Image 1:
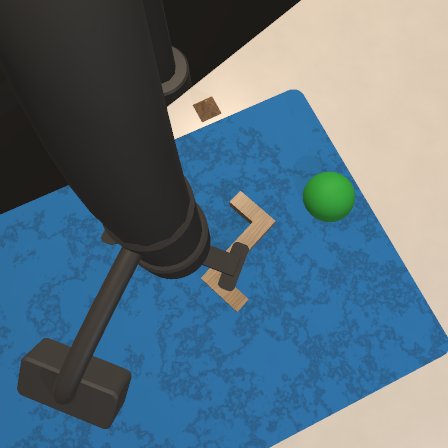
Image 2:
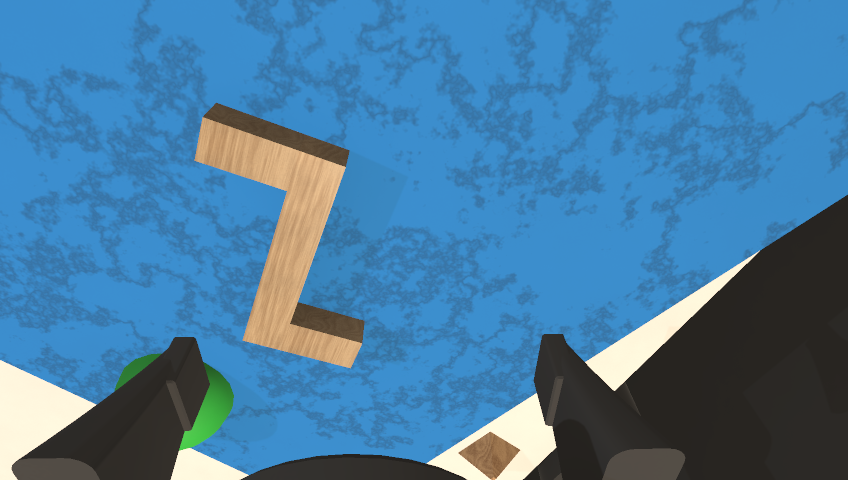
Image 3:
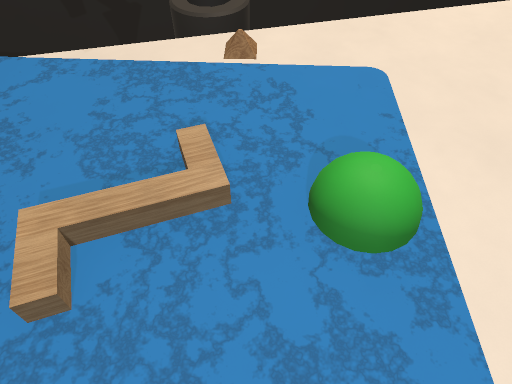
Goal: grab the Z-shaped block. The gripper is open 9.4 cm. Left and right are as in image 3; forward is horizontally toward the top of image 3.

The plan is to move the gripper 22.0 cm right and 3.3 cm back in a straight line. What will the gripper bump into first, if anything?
Nothing
